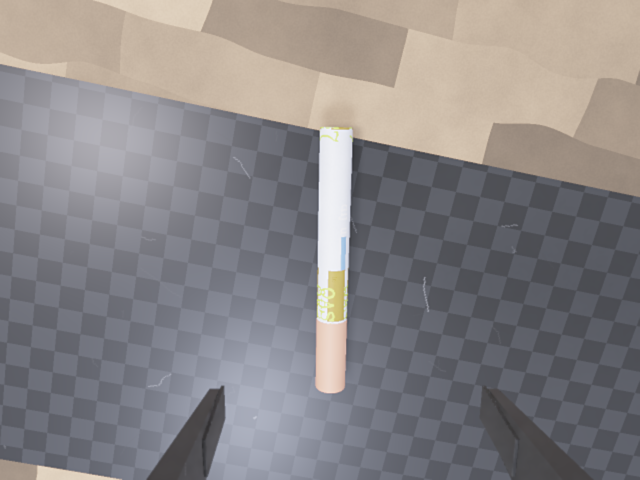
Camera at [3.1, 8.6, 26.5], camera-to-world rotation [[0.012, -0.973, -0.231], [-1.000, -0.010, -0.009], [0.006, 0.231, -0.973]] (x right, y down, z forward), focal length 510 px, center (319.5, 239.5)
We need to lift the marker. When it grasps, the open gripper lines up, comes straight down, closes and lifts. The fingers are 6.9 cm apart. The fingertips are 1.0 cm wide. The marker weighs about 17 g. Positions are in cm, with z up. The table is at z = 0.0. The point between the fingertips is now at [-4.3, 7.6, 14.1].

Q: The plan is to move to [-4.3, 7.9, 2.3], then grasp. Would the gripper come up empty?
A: Yes.

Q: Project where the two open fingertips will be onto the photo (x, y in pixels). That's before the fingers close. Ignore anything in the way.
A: [260, 273] and [399, 273]

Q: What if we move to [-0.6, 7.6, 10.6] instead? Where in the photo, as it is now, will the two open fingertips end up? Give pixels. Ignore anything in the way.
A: [240, 239] and [455, 239]

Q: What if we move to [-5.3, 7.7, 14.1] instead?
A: [222, 435] and [474, 435]

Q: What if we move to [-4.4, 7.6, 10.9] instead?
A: [242, 353] and [450, 353]

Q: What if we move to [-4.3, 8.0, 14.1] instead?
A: [209, 401] and [465, 401]

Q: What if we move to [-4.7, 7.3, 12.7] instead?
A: [244, 388] and [475, 388]

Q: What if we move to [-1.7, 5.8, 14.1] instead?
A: [292, 313] and [558, 313]

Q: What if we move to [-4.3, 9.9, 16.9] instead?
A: [97, 469] and [416, 469]
